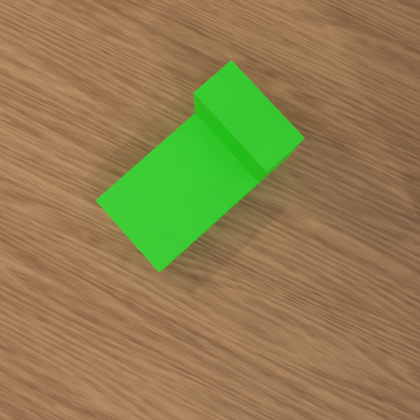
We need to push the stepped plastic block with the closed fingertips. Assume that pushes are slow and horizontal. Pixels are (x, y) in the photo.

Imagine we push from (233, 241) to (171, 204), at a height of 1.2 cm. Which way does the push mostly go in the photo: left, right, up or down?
left

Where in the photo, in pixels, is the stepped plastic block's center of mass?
(212, 159)

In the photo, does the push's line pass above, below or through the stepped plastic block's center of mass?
Below it

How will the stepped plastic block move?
It slides, and turns clockwise by about 30° (seen from above).
